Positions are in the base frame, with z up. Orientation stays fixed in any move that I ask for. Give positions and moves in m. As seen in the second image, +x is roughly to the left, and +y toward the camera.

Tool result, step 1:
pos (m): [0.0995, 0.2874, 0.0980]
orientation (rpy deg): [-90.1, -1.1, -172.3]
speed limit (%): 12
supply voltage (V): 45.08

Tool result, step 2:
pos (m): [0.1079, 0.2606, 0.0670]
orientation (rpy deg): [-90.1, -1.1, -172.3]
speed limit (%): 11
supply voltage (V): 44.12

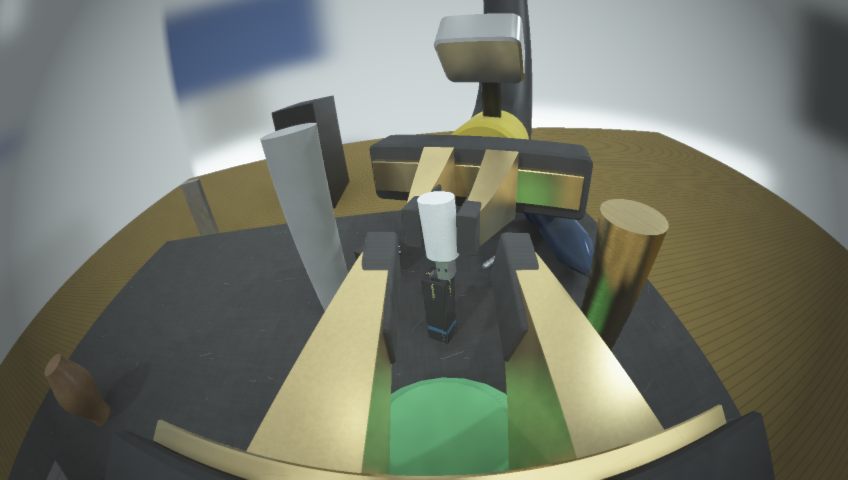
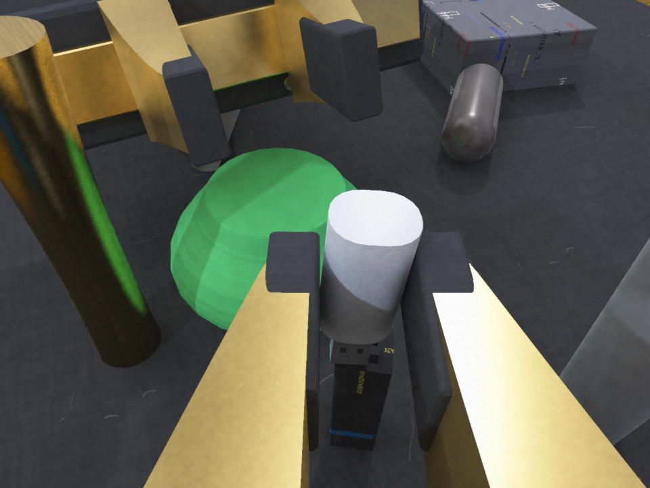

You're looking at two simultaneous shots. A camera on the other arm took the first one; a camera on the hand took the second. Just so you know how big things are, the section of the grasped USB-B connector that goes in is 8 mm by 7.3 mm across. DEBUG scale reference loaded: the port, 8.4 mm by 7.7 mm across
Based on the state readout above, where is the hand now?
[0.1079, 0.2606, 0.0670]
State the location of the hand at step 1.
[0.0995, 0.2874, 0.0980]
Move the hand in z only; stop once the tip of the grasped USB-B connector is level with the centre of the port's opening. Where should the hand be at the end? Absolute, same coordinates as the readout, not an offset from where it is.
[0.1079, 0.2606, 0.0666]
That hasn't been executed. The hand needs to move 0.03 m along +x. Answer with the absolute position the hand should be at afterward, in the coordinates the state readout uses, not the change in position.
[0.1379, 0.2606, 0.0670]
